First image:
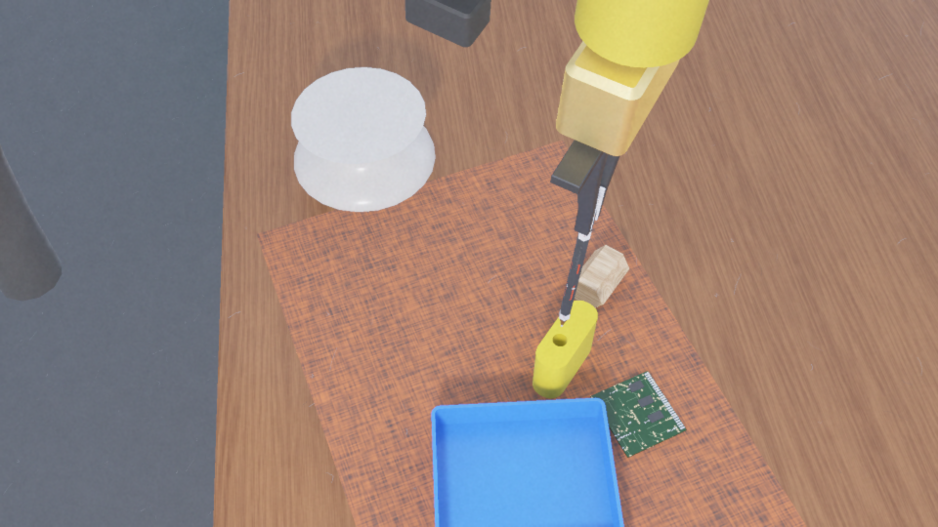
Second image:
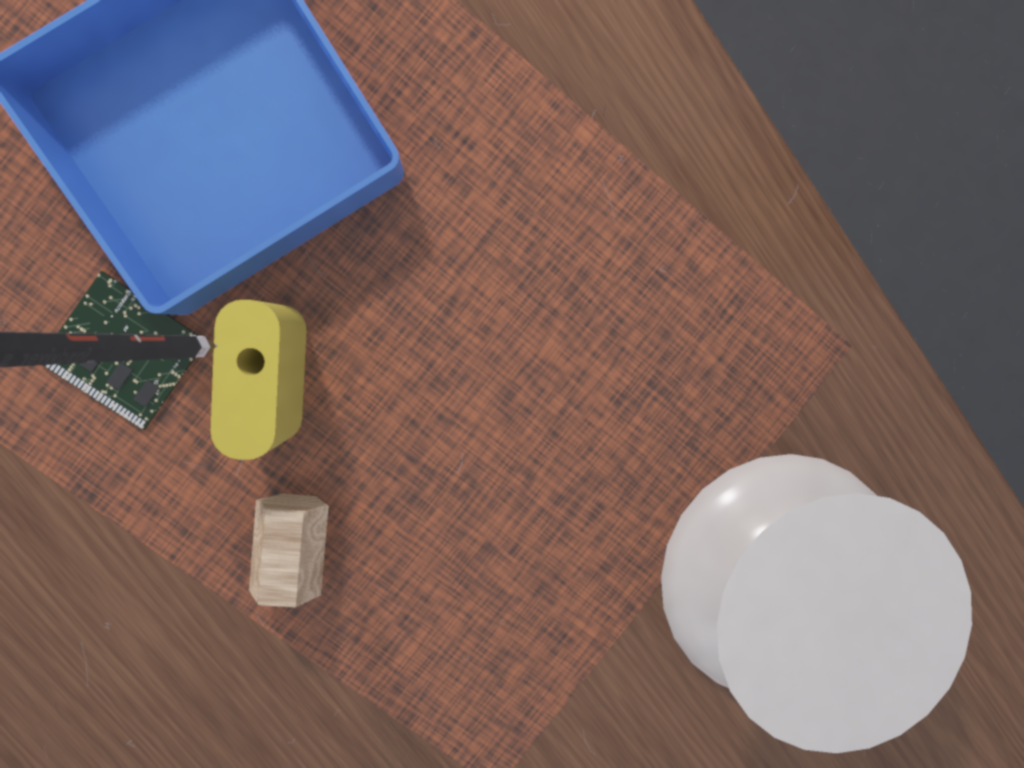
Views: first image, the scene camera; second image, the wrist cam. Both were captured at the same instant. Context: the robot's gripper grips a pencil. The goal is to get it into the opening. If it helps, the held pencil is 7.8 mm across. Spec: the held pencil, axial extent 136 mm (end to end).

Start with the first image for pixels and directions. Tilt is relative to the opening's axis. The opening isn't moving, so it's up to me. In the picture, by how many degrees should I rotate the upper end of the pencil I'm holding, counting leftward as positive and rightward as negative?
3°
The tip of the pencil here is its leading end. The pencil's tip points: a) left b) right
a
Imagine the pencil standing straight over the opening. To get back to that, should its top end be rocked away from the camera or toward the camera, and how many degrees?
Away from the camera, 2 degrees.
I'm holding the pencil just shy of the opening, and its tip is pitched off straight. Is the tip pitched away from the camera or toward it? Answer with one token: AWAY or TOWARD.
AWAY
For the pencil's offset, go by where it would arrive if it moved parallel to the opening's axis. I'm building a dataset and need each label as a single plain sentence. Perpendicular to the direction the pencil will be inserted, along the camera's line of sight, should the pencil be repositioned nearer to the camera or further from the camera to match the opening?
It should be repositioned further from the camera.
